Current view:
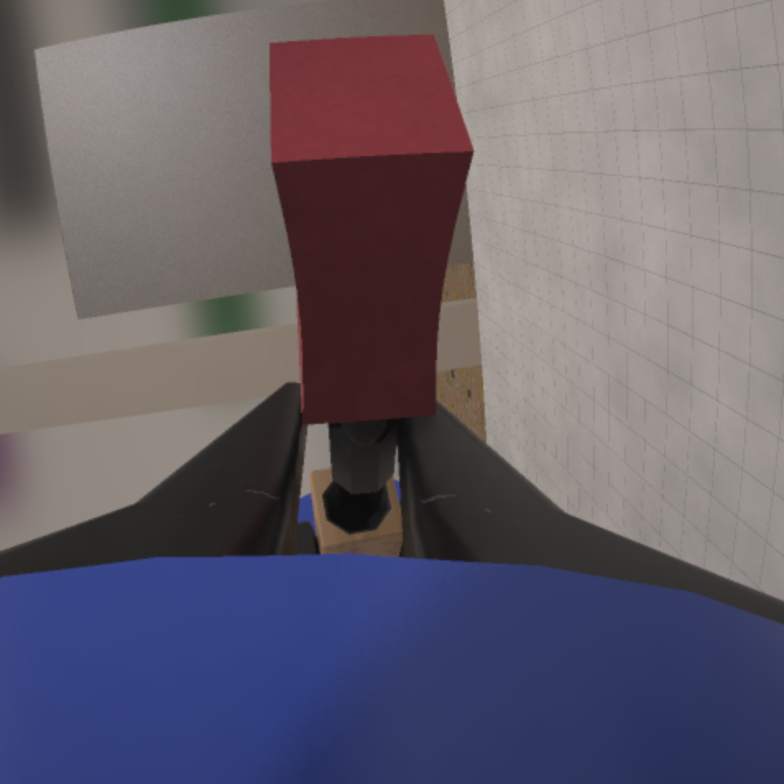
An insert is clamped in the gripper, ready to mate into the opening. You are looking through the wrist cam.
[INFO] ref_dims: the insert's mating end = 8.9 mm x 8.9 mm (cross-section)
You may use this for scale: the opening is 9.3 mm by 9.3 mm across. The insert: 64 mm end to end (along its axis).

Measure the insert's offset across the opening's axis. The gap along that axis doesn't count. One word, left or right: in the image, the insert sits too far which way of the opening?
right
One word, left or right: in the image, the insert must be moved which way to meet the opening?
left
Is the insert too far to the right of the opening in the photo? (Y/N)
Y
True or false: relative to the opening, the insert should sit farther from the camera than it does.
False
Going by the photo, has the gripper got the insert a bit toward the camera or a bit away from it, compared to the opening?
A bit away from the camera, 1 mm.
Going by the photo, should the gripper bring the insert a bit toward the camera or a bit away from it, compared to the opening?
A bit toward the camera, 1 mm.
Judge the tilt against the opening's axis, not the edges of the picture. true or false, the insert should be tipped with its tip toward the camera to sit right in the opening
false
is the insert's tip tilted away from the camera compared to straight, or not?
no
